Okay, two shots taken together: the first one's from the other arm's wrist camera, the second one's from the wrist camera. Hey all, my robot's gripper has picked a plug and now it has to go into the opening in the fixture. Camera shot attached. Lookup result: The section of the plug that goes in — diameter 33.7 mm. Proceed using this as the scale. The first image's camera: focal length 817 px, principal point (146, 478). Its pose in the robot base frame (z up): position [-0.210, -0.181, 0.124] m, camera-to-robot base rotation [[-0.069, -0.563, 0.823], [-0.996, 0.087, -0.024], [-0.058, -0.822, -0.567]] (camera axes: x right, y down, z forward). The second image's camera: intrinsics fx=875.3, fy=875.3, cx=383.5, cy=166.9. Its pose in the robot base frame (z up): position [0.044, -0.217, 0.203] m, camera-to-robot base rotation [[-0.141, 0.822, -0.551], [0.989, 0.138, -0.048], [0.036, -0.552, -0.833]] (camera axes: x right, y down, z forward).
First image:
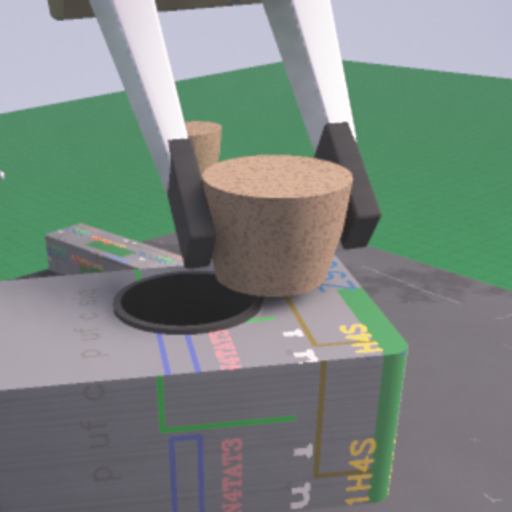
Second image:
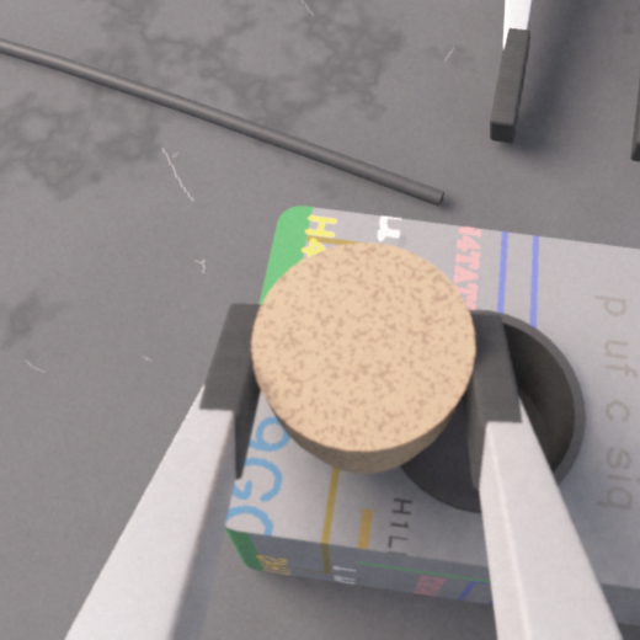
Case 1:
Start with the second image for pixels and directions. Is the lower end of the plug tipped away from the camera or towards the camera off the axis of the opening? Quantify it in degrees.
1° towards
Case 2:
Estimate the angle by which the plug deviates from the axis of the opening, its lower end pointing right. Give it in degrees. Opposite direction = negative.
2
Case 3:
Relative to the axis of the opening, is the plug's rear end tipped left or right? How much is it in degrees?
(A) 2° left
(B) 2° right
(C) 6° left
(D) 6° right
A
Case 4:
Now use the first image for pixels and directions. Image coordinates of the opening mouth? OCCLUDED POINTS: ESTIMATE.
(187, 297)
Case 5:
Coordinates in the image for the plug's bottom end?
(270, 274)
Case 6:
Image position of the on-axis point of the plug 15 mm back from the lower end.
(274, 216)
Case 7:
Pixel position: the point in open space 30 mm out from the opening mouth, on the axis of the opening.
(183, 177)
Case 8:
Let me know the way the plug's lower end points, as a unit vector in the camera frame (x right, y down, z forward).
[0.02, 0.81, 0.59]
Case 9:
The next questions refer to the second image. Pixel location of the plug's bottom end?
(365, 395)
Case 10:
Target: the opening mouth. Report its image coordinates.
(483, 404)
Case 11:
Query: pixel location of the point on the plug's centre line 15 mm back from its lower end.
(364, 363)
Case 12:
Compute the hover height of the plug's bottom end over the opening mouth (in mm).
3.3
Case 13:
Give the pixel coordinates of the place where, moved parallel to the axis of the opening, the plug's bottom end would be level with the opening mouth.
(364, 401)
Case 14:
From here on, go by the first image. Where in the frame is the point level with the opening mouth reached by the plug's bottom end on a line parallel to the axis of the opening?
(269, 286)
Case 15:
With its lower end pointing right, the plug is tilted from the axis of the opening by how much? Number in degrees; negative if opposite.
-2
